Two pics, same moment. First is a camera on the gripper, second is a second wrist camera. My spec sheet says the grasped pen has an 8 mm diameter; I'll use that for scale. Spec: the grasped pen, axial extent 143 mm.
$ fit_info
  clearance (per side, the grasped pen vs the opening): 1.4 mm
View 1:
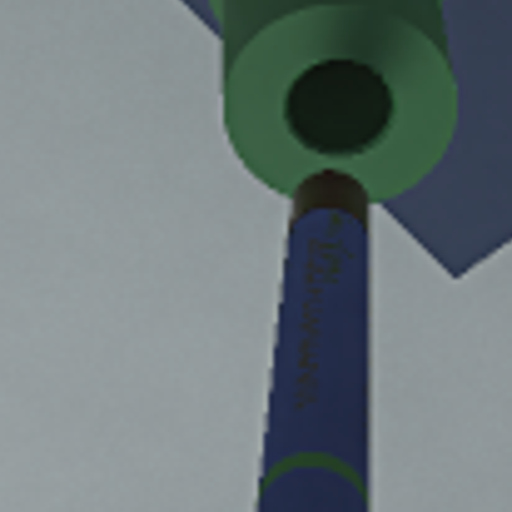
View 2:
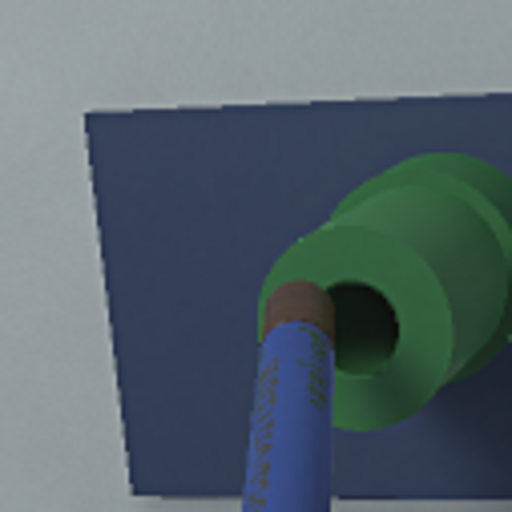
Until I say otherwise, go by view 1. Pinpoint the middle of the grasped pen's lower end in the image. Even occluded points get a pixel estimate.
(331, 206)
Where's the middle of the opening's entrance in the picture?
(339, 107)
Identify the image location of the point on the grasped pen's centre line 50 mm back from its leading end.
(320, 386)
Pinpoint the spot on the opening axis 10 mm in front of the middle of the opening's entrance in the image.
(345, 161)
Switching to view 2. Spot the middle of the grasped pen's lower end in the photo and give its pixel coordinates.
(300, 312)
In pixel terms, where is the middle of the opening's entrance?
(353, 330)
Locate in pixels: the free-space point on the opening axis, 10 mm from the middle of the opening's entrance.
(329, 349)
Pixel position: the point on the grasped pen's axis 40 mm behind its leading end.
(290, 453)
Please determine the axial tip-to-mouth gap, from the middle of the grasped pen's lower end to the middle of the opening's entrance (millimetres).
10.3 mm
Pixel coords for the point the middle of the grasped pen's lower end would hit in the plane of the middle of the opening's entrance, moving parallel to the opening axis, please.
(326, 293)
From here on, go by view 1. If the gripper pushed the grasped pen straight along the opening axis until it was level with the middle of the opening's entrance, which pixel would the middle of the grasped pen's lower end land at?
(326, 150)
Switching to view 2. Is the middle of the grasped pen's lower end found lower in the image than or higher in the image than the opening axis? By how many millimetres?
higher, 4.1 mm
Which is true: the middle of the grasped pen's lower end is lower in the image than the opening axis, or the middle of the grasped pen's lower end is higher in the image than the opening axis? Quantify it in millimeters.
higher, 4.1 mm
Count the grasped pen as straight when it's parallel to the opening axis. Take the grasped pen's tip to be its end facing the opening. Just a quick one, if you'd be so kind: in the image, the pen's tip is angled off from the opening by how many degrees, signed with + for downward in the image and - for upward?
-7°
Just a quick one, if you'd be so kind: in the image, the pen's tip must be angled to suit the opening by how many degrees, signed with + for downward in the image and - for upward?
+7°
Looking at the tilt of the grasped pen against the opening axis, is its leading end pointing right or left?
left
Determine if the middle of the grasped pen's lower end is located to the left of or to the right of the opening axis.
left
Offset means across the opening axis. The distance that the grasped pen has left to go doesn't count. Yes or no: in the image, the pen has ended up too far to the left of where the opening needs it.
Yes
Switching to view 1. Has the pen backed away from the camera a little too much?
Yes
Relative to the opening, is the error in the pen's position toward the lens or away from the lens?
Away from the lens
